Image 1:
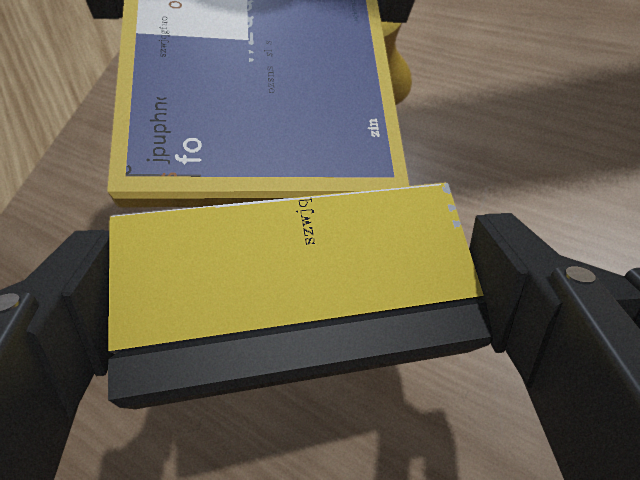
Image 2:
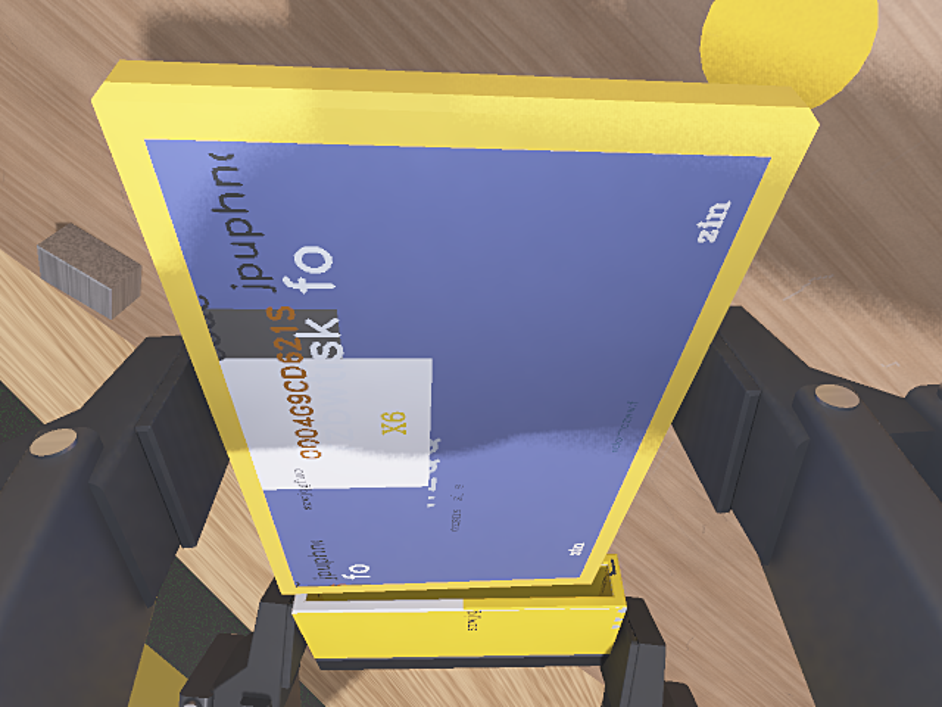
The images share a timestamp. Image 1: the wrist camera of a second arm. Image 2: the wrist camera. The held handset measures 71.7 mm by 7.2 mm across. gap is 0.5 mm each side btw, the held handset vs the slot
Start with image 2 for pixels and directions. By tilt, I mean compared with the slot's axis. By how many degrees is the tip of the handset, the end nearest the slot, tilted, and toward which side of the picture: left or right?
4° to the left
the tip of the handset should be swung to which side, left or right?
right
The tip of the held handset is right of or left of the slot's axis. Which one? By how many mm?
4.6 mm left
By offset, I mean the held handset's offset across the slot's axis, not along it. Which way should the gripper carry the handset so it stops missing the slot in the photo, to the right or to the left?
It should carry it to the right.
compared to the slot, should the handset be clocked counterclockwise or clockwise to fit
clockwise
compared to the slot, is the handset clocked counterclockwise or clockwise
counterclockwise
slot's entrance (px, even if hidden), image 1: (288, 210)
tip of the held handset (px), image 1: (267, 202)
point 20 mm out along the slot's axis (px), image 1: (277, 142)
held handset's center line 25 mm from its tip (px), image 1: (263, 116)
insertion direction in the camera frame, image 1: [0.17, 0.92, -0.37]
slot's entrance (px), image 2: (459, 581)
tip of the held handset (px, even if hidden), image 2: (439, 576)
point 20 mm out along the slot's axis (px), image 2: (457, 539)
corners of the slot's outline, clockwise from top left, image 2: (310, 568), (608, 563), (613, 595), (305, 600)
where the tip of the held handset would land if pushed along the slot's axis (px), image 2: (440, 581)
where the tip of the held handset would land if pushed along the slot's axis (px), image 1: (269, 212)
